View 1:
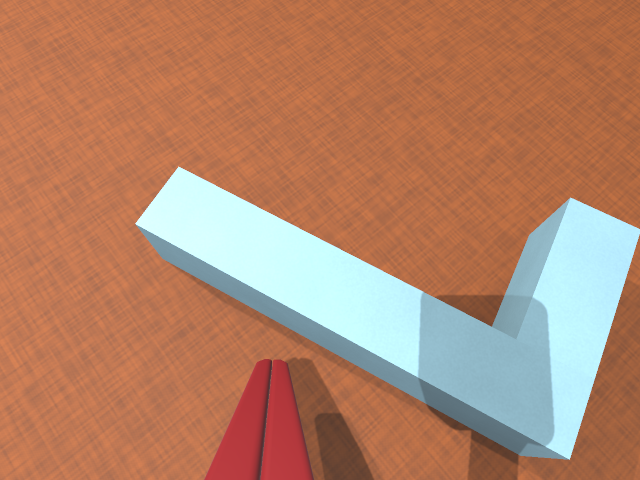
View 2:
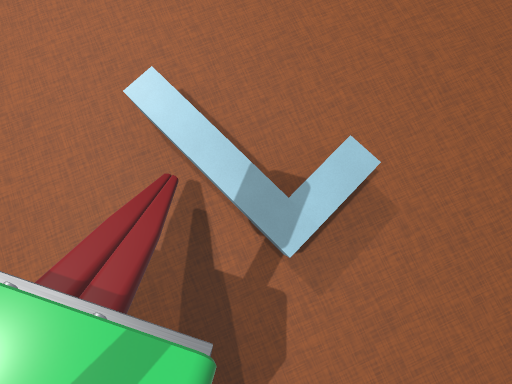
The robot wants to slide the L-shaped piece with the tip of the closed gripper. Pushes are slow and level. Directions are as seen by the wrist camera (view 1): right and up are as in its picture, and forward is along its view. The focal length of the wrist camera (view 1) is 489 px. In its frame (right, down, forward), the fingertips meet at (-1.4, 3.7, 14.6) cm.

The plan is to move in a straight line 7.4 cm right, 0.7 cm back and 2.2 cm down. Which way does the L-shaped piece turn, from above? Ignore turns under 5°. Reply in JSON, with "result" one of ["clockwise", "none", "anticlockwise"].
{"result": "none"}

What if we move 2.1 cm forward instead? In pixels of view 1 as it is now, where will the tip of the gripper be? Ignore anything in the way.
(278, 347)

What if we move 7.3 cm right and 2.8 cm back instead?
(562, 392)

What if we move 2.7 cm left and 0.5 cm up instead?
(183, 346)

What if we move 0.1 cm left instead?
(270, 363)

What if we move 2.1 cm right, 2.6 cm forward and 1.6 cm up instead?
(339, 300)

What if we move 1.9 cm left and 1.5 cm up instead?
(210, 314)
